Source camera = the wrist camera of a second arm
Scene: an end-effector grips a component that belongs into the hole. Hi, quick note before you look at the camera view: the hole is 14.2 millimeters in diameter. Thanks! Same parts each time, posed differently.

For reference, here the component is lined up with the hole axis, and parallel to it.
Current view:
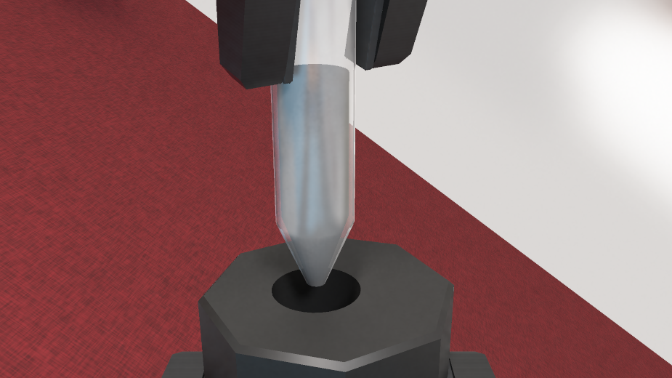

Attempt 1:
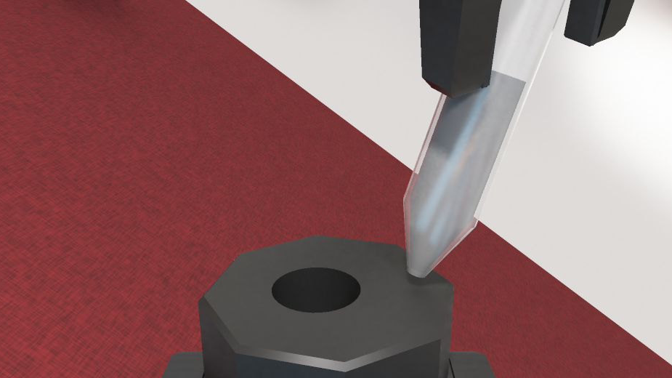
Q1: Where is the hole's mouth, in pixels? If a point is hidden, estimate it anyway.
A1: (316, 288)
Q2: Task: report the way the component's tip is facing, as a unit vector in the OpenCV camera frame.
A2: [-0.31, 0.92, 0.25]

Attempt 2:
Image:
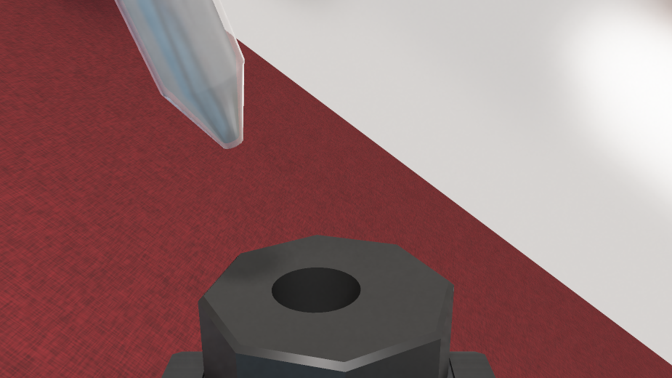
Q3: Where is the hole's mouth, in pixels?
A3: (316, 288)
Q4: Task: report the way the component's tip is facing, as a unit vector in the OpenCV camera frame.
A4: [0.31, 0.81, 0.50]

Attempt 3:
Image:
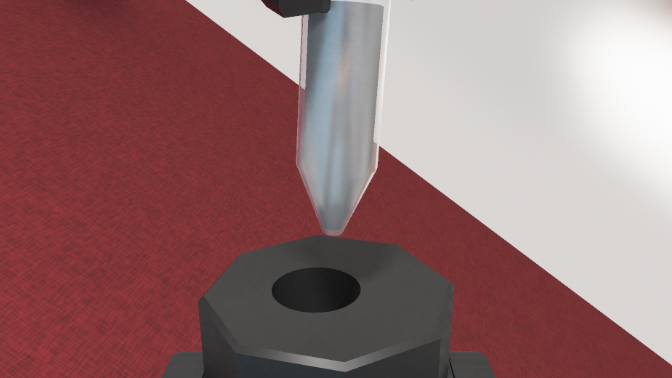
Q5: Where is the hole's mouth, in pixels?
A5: (316, 288)
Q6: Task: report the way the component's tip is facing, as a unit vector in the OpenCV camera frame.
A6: [-0.05, 0.94, 0.34]

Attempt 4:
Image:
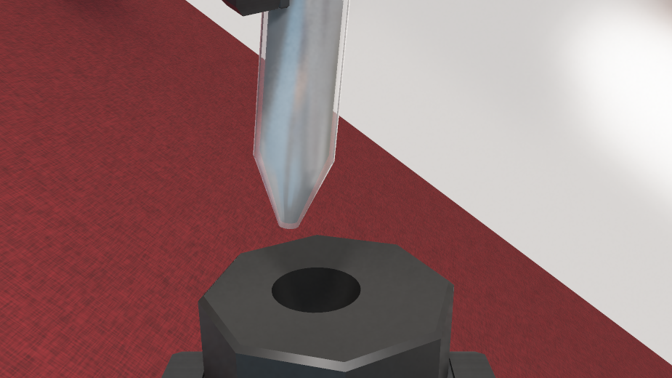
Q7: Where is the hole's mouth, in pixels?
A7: (316, 288)
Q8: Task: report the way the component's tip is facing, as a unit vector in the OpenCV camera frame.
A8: [-0.09, 0.95, 0.31]

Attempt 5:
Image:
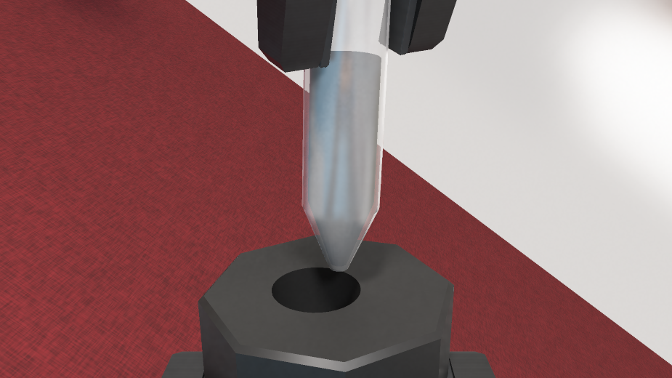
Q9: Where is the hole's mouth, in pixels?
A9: (316, 288)
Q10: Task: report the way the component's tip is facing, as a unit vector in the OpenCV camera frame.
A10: [-0.02, 0.93, 0.36]

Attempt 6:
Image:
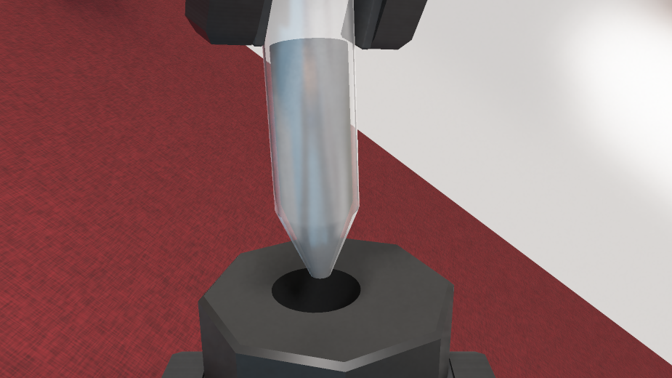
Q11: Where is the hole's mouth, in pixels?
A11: (316, 288)
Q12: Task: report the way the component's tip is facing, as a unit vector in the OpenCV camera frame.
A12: [0.04, 0.93, 0.37]

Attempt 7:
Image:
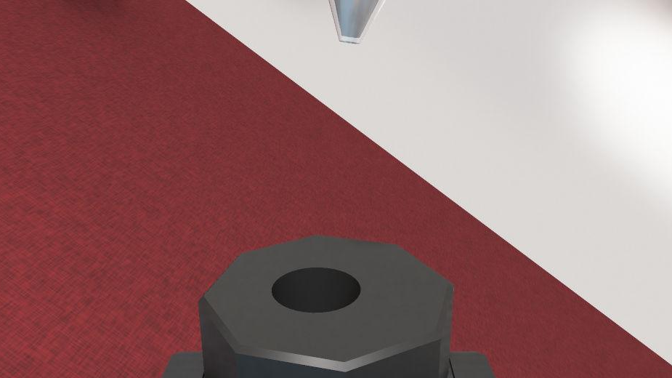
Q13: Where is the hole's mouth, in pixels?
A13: (316, 288)
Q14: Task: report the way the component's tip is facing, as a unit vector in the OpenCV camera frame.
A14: [-0.13, 0.95, 0.29]
